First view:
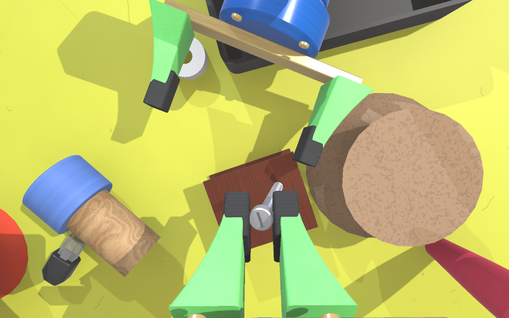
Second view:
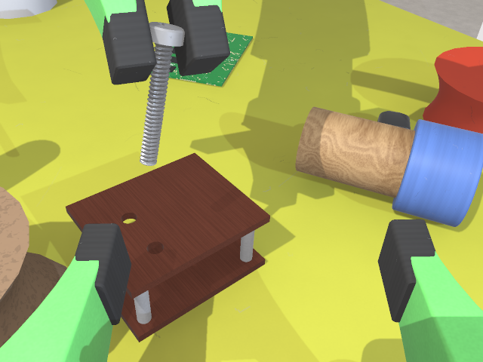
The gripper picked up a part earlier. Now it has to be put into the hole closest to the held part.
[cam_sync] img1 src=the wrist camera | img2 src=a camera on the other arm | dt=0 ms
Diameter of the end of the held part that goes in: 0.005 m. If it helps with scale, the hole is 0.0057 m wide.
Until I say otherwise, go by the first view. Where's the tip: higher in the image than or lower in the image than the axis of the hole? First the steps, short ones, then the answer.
Tip at [278, 186], hole at [274, 178]
Gap along the axis ≈ 37.7 mm
Pushed straight in, it lands at [274, 174]
Its miss has a component of 3.3 px toward the top of the picture
Scale that way ≈ 1.64 px/mm
Offset = 3.3 / 1.64 = 2.0 mm
Answer: higher

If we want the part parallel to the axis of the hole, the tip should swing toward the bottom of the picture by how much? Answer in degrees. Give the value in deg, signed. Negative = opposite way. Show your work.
Tip at [278, 186]
30 mm back along its center line: [264, 211]
If it were straight, that would be at [282, 200]
The difference has a component of 11.3 px toward the bottom of the picture
At about 2.45 px/mm, that's 11.3 / 2.45 = 4.6 mm
Its back end leans asin(4.6 / 30) = 9° that way, so its tip points toward the top of the picture
Answer: 9

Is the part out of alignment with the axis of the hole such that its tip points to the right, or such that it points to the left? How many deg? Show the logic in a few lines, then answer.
Tip at [278, 186]
30 mm back along its center line: [264, 211]
If it were straight, that would be at [282, 200]
The difference has a component of 17.2 px to the left
At about 2.51 px/mm, that's 17.2 / 2.51 = 6.9 mm
Its back end leans asin(6.9 / 30) = 13° that way, so its tip points to the right
Answer: right, 13°
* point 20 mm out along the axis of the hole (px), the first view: [276, 184]
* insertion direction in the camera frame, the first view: [0.02, -0.10, 0.99]
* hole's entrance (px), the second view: [155, 247]
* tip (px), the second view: [148, 162]
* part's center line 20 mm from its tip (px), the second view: [157, 95]
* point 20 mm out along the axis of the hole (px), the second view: [151, 203]
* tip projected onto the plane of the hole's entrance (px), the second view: [156, 252]

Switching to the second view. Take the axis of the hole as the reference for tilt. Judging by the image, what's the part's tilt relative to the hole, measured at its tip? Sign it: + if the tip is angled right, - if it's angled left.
-12°

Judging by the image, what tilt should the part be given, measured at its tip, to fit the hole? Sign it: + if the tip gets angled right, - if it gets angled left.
12°
